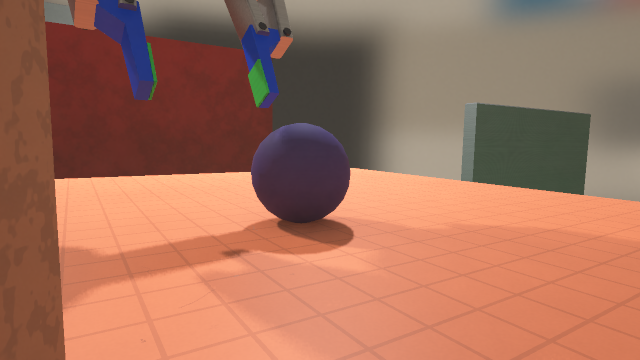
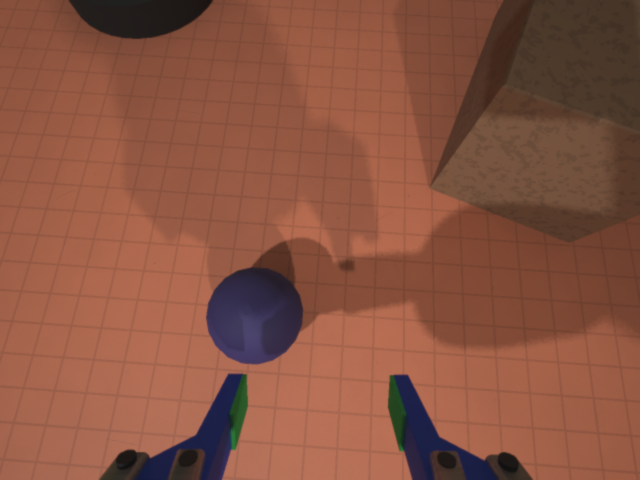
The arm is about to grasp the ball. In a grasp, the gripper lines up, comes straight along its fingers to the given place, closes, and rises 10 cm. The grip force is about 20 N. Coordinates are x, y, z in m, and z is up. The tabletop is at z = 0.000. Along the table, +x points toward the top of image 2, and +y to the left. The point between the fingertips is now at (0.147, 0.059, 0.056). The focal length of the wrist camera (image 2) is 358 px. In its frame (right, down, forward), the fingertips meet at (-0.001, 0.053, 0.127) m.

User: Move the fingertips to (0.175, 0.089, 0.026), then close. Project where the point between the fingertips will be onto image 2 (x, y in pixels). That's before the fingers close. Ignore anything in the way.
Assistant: (252, 316)

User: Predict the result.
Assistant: It's held firmly, and lifts cleanly.

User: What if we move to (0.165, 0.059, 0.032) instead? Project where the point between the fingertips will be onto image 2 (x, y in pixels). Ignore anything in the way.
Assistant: (318, 339)

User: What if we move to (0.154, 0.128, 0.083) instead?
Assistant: (78, 375)
